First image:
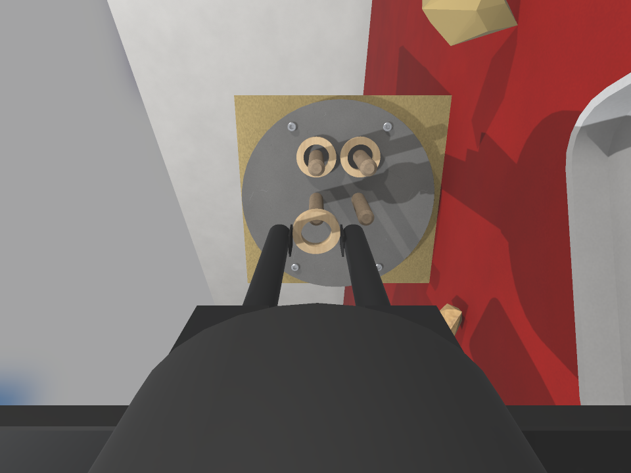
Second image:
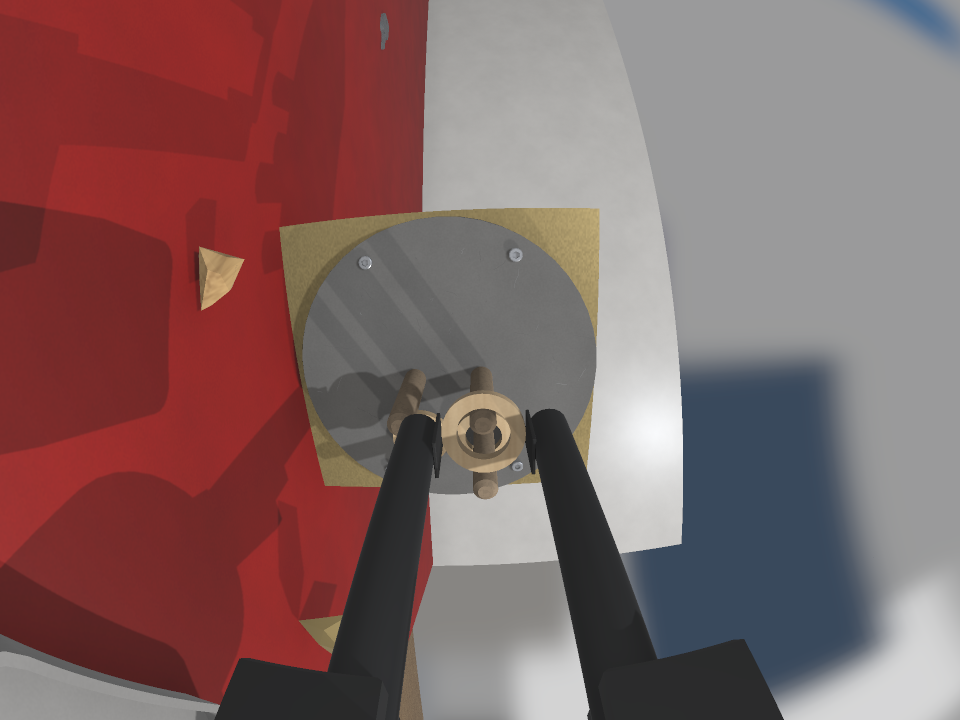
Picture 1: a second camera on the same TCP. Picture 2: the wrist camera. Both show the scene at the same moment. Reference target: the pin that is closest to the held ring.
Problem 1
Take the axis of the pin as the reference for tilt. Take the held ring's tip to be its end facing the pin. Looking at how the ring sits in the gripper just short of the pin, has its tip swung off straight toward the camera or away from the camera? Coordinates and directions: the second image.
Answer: Its tip has swung 9° away from the camera.
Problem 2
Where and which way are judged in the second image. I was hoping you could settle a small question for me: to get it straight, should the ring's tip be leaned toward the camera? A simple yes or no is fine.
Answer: Yes
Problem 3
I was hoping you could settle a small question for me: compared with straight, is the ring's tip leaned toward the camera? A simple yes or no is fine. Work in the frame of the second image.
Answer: No
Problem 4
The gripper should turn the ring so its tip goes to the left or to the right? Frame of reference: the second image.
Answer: So the tip goes to the left.
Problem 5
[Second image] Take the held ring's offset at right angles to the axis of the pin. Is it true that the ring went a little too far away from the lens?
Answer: No
